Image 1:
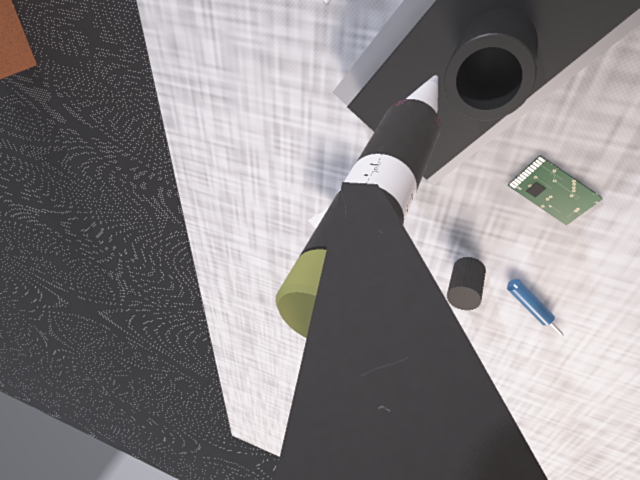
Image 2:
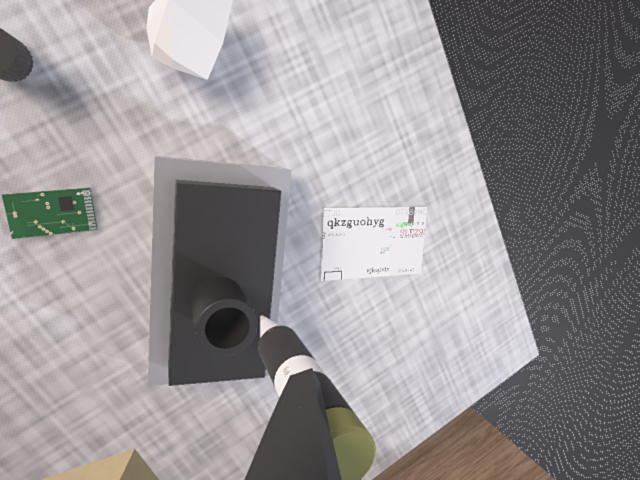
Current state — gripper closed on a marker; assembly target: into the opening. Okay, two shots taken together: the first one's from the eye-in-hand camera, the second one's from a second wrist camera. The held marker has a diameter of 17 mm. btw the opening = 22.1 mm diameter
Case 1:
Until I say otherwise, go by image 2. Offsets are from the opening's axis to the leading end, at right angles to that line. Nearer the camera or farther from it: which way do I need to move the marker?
Farther from it.

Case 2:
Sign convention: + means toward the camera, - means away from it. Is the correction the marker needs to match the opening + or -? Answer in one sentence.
The correction is -.

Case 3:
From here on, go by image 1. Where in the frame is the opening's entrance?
[488, 79]

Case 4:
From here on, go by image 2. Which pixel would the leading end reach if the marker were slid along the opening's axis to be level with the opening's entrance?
[258, 310]

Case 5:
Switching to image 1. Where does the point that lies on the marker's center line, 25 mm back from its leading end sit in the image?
[419, 110]

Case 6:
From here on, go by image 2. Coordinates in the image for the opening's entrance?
[227, 328]

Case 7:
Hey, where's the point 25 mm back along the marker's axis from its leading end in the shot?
[273, 336]

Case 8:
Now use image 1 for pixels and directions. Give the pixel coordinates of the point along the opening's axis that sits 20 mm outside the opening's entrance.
[482, 101]

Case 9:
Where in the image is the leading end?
[435, 77]

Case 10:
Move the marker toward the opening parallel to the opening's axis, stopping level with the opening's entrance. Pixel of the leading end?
[439, 69]

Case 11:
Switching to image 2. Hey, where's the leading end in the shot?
[262, 317]

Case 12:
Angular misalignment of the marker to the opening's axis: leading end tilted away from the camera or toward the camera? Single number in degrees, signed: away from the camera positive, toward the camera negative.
4

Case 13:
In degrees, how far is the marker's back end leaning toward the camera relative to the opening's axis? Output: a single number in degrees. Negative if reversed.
4
